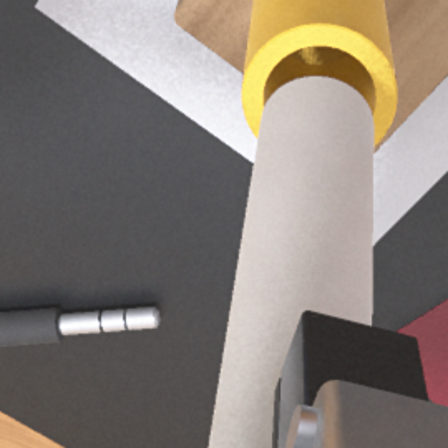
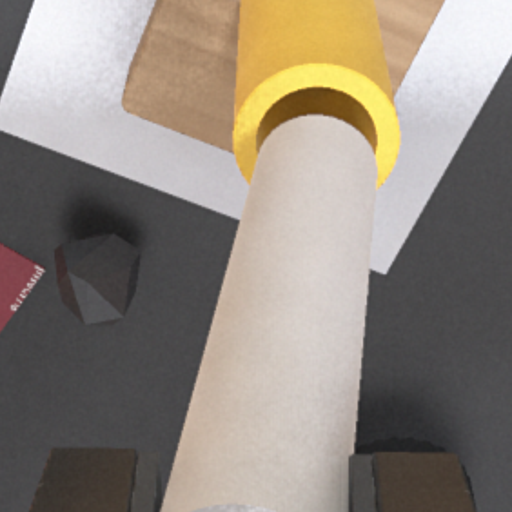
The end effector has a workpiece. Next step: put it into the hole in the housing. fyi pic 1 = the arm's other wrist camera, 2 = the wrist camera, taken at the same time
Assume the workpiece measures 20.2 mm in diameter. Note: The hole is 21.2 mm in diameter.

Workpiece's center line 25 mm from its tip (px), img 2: (303, 245)
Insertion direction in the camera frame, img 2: [0.01, -0.53, 0.85]
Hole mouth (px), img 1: (319, 99)
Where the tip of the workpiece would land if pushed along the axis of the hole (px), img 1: (317, 100)
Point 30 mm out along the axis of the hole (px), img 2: (322, 229)
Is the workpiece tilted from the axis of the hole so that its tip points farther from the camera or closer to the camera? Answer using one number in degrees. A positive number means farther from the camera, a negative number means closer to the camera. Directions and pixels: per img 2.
1
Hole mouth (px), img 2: (316, 142)
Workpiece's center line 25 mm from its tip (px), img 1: (310, 207)
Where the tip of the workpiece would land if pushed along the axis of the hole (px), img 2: (314, 140)
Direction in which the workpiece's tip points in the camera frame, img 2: [0.12, -0.52, 0.85]
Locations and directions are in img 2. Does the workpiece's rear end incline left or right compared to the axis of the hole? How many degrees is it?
6° left
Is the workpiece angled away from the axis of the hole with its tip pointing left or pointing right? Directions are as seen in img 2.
Right
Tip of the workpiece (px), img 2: (316, 171)
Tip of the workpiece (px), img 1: (317, 126)
